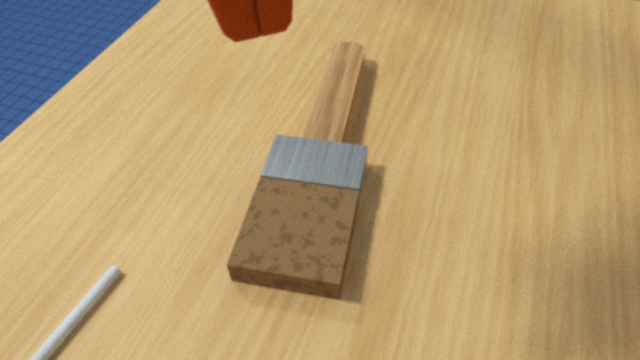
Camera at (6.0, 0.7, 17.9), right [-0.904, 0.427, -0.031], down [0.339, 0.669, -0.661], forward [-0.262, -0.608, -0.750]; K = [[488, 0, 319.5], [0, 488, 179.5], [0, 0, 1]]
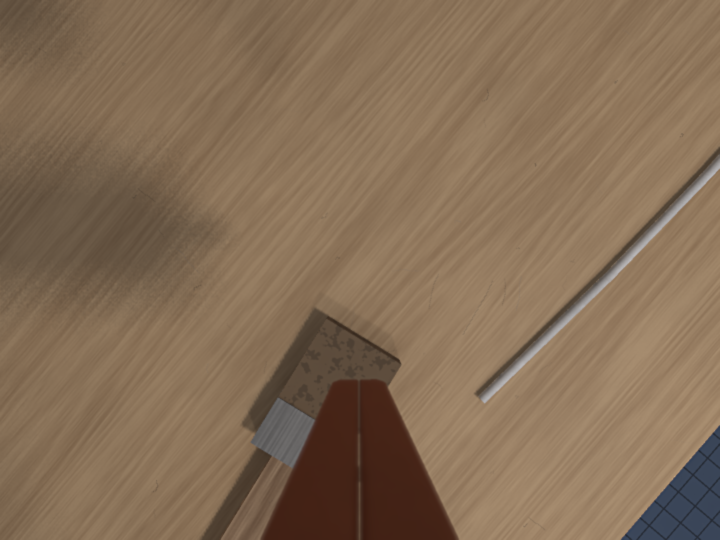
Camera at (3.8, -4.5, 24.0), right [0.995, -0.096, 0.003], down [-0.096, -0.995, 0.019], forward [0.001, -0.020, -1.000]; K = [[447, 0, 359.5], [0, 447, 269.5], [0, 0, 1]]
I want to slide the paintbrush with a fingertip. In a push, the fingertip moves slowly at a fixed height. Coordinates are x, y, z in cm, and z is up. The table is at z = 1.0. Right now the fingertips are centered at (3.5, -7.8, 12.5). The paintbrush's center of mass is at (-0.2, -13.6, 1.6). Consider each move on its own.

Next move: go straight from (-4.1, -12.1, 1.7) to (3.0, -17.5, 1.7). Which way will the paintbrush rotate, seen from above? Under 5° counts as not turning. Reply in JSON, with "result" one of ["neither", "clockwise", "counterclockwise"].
{"result": "counterclockwise"}

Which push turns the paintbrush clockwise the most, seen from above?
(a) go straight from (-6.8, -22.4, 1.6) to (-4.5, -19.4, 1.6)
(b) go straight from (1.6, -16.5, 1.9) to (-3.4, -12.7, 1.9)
(b)

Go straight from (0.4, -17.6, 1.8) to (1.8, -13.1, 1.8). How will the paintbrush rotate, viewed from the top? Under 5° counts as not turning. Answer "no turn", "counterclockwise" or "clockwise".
counterclockwise

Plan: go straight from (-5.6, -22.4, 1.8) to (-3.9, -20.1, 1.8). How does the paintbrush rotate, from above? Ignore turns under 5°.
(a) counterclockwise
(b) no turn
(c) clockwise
b

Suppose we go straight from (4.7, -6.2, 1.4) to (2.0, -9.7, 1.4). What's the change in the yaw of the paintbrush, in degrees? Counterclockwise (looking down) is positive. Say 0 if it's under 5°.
0

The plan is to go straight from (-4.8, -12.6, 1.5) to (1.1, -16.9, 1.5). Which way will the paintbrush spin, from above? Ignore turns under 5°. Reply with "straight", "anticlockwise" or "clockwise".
anticlockwise

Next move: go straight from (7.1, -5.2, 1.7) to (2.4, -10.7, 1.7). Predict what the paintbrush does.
It slides along with almost no turn.
